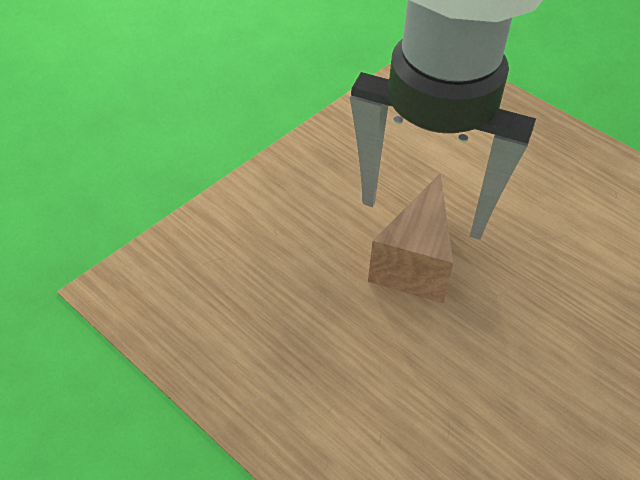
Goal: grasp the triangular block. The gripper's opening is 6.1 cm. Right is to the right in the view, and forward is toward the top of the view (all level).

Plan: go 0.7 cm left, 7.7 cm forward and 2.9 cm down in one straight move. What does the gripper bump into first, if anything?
Nothing
